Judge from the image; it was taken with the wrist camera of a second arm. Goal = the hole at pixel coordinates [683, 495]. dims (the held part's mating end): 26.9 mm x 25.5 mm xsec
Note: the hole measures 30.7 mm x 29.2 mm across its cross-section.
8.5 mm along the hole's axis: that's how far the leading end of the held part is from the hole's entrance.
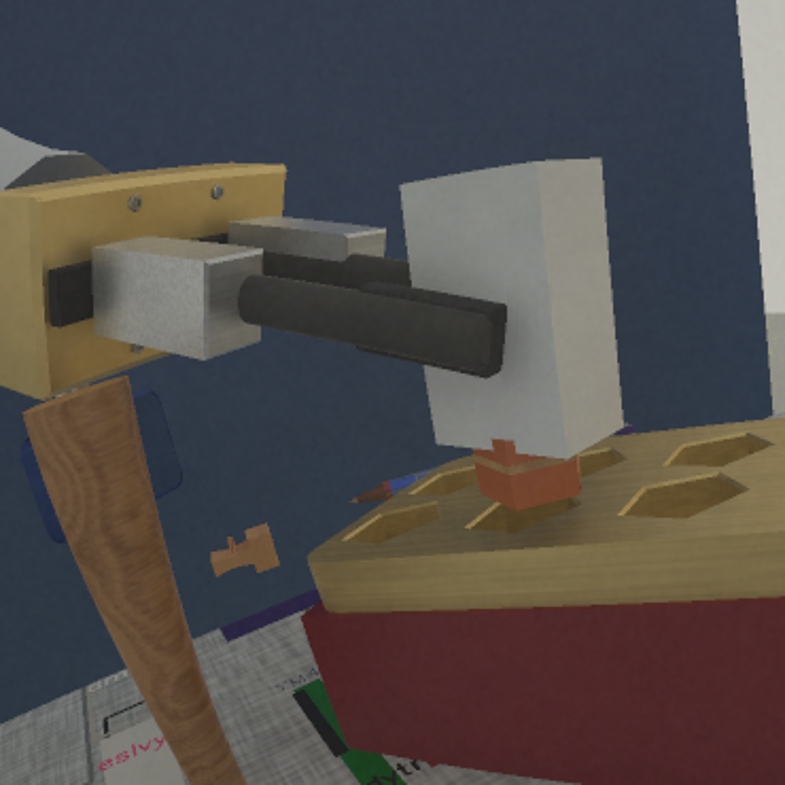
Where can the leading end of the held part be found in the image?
(535, 488)
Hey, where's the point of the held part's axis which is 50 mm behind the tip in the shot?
(509, 288)
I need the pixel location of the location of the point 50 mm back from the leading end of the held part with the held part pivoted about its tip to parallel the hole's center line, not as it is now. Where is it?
(488, 291)
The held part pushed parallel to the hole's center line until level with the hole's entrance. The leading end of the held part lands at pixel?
(544, 520)
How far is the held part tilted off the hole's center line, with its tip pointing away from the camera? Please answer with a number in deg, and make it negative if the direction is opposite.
+5
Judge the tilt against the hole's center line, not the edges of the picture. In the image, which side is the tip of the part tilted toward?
Left
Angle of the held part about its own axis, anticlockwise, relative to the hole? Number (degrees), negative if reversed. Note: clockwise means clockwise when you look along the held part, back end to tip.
-13
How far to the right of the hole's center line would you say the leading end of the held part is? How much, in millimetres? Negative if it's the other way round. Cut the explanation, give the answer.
-35.3
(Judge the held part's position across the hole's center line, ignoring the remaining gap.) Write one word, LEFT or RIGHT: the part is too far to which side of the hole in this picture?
LEFT
